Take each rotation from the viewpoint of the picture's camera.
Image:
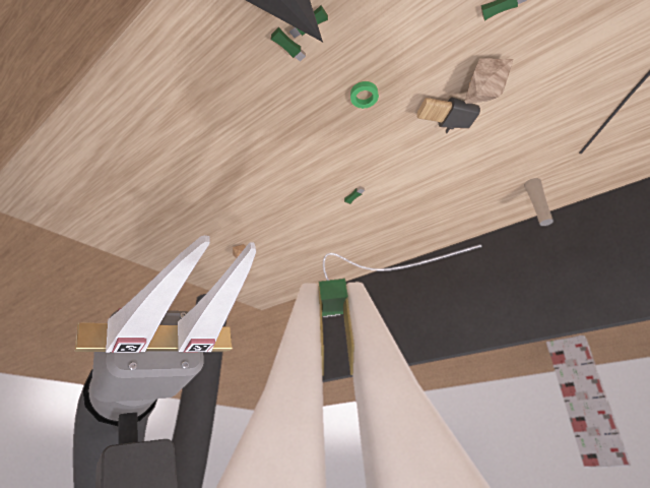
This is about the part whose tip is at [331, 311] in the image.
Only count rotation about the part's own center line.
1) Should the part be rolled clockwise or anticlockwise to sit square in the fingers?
clockwise
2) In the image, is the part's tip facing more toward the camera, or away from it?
away
